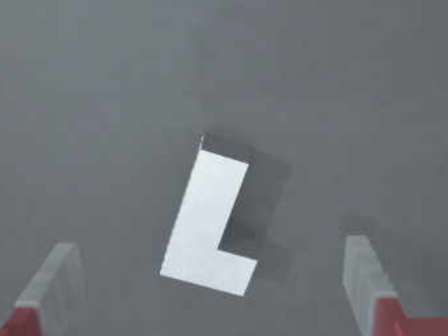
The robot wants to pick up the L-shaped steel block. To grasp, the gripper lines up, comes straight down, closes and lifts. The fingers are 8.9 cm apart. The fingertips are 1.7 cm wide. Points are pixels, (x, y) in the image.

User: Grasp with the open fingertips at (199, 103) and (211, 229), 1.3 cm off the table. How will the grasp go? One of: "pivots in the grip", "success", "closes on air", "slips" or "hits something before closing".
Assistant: hits something before closing
